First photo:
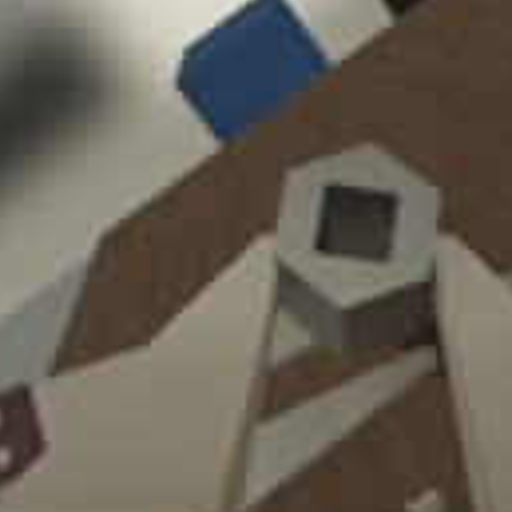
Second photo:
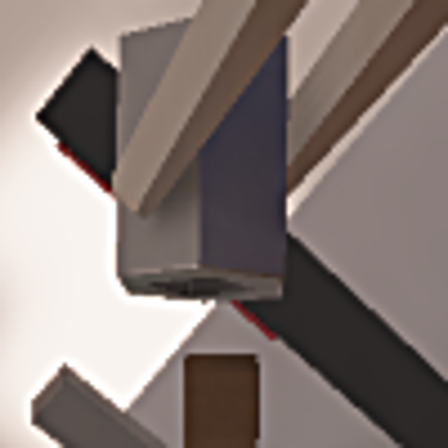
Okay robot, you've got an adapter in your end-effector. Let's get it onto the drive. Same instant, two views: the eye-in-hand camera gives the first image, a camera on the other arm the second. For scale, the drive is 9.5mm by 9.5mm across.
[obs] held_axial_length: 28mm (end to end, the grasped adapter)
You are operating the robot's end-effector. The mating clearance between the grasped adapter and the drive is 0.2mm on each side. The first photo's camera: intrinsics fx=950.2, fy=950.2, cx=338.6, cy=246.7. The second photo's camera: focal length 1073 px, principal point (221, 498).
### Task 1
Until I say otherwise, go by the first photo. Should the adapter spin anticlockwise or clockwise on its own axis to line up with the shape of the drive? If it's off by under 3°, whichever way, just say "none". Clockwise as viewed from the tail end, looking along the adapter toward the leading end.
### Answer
anticlockwise
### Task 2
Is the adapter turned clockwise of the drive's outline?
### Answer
Yes.
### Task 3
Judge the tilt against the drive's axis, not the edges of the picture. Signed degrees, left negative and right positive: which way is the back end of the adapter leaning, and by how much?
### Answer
+17.8°
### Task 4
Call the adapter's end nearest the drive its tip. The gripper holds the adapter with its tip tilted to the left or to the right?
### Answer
The tip is tilted to the left.
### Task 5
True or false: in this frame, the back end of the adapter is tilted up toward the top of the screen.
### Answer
True
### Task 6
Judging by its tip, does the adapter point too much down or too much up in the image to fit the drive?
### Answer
down
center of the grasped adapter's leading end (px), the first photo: (357, 290)
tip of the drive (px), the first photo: (400, 305)
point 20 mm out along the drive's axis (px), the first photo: (363, 281)
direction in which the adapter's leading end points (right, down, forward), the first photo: [0.02, 0.35, 0.94]
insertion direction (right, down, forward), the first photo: [0.33, 0.23, 0.92]
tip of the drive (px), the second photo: (221, 361)
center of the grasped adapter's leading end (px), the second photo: (201, 287)
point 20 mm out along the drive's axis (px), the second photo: (221, 199)
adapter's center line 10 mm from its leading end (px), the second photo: (202, 205)
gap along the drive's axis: 9.9 mm
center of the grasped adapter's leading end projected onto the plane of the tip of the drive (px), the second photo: (201, 367)
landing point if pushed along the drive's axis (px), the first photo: (375, 301)
